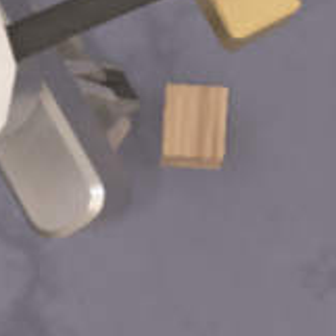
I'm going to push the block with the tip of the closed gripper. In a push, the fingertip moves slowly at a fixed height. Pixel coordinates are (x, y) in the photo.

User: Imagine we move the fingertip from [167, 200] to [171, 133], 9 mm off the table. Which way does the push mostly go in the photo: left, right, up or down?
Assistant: up

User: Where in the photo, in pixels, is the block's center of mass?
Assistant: [193, 127]

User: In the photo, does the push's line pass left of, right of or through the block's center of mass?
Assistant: Left of it

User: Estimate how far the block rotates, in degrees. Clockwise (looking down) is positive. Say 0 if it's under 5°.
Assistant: 47
